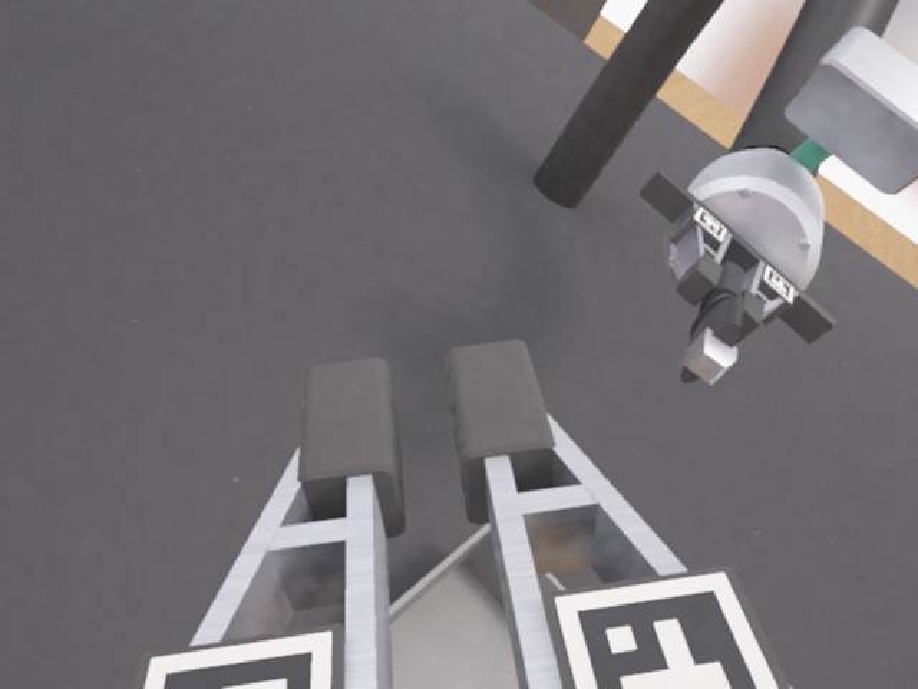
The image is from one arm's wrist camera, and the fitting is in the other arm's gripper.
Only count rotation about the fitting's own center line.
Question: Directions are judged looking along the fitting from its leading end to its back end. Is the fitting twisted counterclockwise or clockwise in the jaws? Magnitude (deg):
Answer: Counterclockwise, 6°
